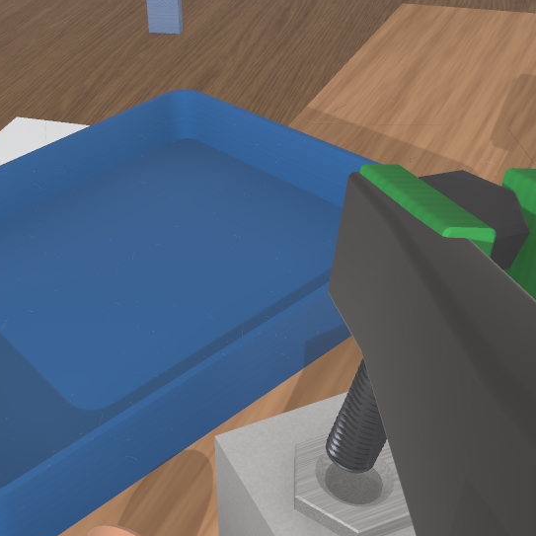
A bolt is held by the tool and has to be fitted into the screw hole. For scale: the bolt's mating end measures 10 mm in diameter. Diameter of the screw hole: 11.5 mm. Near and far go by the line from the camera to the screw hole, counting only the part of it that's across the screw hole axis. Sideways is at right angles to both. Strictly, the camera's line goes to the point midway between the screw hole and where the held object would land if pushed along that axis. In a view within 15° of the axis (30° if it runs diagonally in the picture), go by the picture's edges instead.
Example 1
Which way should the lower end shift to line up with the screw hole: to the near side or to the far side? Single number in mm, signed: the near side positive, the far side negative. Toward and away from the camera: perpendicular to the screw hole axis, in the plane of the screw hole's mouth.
-0.6
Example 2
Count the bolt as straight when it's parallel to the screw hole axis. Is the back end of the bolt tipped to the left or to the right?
right
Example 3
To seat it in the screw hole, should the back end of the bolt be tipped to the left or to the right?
left
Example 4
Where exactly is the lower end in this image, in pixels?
(349, 453)
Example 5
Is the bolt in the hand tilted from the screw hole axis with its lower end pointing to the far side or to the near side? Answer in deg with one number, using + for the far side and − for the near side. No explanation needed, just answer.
+2
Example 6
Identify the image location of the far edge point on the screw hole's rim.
(356, 453)
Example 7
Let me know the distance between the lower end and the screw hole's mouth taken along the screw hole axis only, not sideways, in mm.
7.2 mm
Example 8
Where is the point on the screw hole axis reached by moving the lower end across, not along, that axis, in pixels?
(356, 452)
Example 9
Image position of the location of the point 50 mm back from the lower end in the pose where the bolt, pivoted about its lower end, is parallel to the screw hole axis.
(369, 257)
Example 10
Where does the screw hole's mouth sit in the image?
(354, 474)
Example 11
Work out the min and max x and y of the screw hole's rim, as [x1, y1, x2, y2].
[325, 452, 383, 498]
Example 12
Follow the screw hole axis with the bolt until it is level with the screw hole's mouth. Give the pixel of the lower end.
(347, 475)
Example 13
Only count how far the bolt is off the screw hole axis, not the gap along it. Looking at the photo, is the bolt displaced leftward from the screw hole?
Yes
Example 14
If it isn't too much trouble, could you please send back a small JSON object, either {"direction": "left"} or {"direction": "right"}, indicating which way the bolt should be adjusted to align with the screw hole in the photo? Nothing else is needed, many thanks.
{"direction": "right"}
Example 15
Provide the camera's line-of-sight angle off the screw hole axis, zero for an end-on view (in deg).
39°
